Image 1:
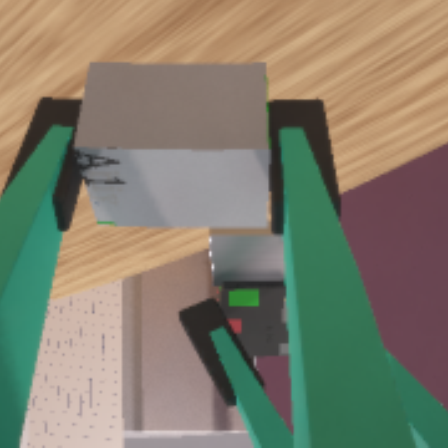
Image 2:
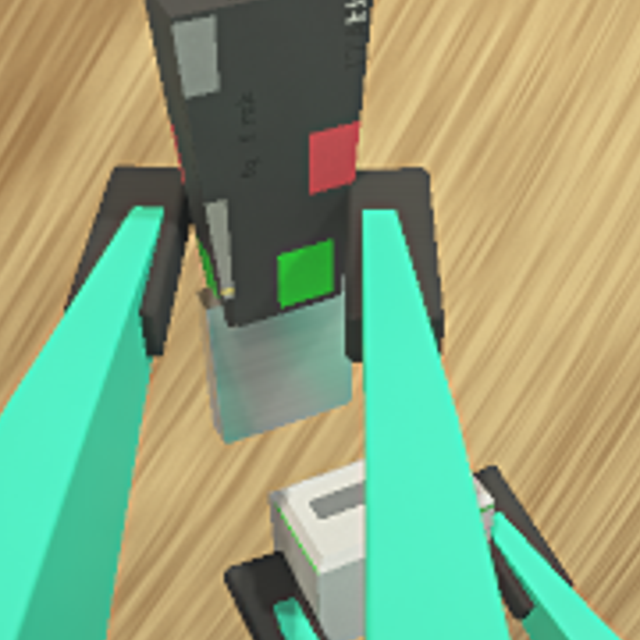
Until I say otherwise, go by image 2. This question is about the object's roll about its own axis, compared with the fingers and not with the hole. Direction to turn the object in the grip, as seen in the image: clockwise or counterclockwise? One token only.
clockwise

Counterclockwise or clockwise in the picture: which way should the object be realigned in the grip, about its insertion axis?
clockwise

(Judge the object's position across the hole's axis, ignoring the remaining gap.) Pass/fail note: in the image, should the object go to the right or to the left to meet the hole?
To the right

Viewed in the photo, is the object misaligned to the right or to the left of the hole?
Left

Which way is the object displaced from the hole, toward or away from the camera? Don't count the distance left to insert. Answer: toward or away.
toward

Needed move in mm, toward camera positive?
-3.0 mm

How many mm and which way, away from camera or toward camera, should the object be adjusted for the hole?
3.0 mm away from the camera.
